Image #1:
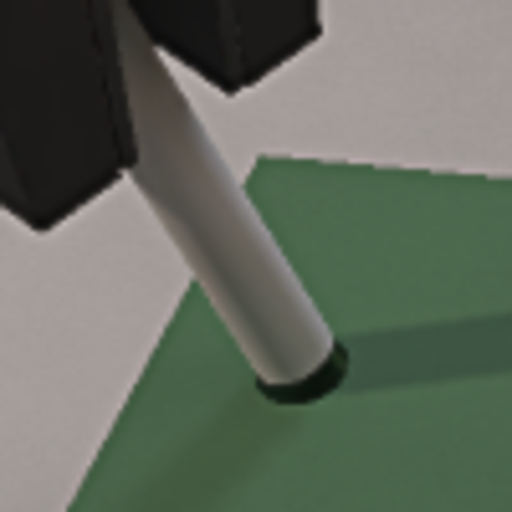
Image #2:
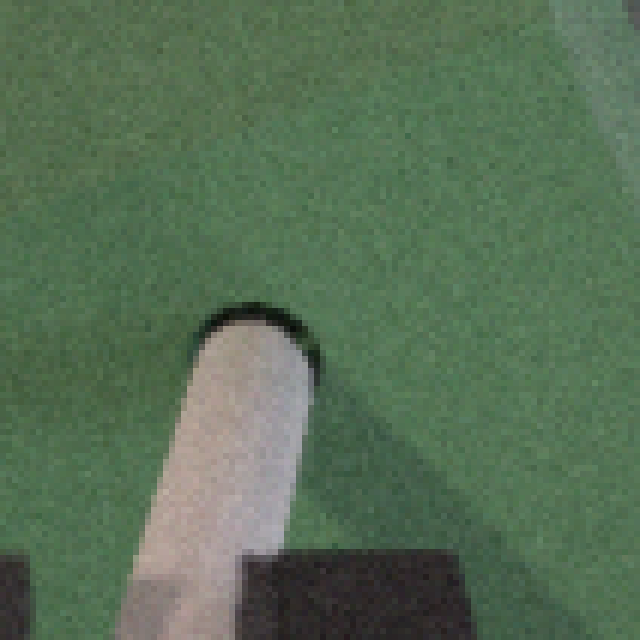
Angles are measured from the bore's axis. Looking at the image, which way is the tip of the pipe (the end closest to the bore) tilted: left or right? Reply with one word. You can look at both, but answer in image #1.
right
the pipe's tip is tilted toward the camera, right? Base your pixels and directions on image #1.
yes
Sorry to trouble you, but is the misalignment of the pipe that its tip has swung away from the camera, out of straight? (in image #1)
No
